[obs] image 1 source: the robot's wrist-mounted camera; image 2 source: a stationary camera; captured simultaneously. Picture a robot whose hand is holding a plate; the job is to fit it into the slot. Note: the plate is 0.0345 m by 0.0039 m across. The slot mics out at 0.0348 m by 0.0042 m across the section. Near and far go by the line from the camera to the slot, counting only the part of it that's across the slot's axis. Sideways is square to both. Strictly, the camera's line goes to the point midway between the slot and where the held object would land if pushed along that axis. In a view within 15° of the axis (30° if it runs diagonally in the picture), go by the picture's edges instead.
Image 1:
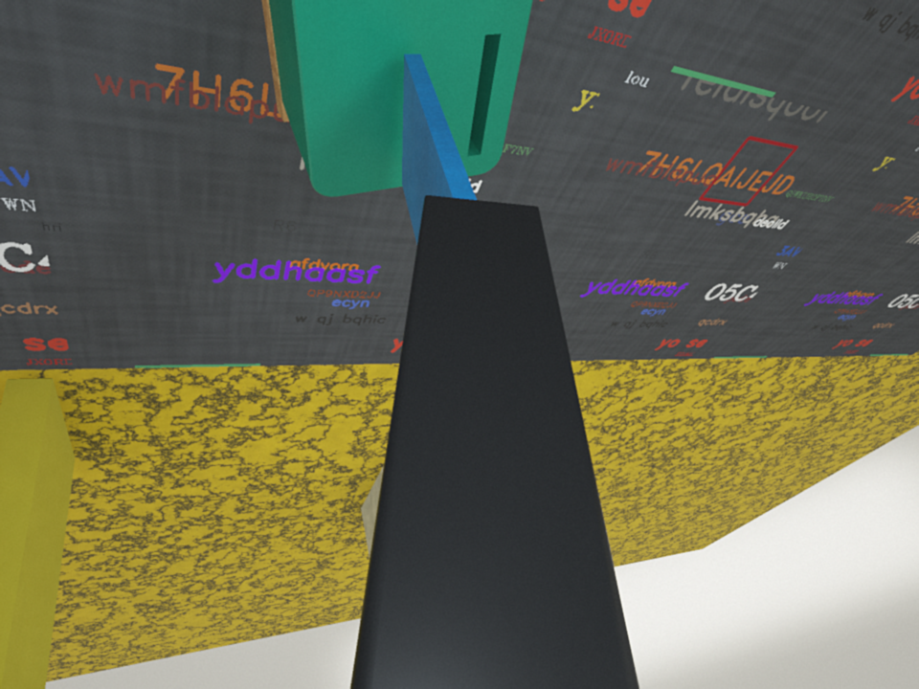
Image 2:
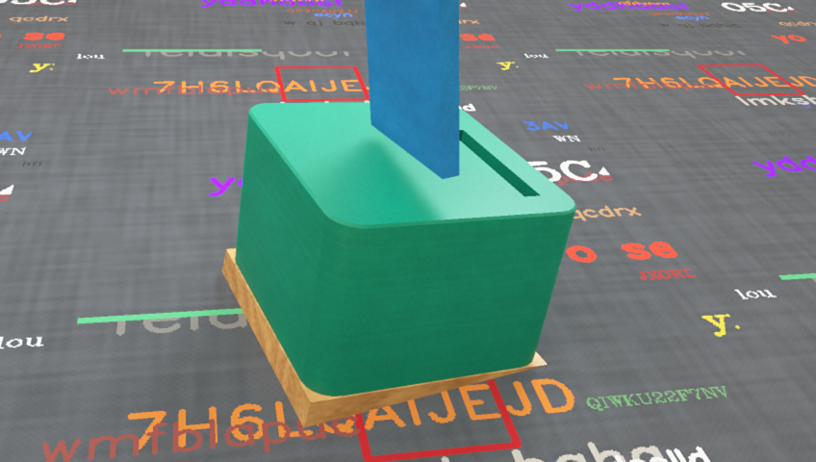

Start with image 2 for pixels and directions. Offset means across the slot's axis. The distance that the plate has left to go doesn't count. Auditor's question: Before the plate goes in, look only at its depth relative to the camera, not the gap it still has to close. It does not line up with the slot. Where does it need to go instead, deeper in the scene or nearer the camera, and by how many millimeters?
Deeper in the scene, 12.9 mm

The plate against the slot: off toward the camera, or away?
toward the camera

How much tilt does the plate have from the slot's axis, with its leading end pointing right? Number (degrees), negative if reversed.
11

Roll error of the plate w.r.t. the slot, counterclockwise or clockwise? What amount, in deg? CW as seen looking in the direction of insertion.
0°
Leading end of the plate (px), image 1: [410, 123]
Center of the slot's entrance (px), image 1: [482, 100]
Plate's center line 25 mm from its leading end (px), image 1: [426, 178]
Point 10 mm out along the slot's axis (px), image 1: [497, 121]
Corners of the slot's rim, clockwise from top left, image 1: [485, 34], [501, 33], [480, 154], [467, 156]
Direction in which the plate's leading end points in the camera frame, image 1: [-0.20, -0.73, 0.66]
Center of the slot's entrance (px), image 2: [491, 160]
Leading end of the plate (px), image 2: [412, 148]
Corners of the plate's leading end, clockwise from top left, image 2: [370, 125], [386, 122], [459, 175], [441, 179]
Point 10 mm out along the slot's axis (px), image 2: [501, 119]
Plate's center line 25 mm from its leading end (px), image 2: [408, 30]
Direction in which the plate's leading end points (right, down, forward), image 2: [0.03, 0.89, 0.46]
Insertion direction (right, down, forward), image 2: [-0.17, 0.87, 0.46]
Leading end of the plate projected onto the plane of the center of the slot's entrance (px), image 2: [408, 167]
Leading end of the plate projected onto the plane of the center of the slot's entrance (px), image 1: [405, 114]

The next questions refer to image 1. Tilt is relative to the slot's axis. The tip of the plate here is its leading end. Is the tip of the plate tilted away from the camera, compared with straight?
Yes

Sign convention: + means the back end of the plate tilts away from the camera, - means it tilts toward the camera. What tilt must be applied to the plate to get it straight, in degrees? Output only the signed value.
+10

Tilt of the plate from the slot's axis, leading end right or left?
Right

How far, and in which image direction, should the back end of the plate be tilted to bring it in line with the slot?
5° to the right
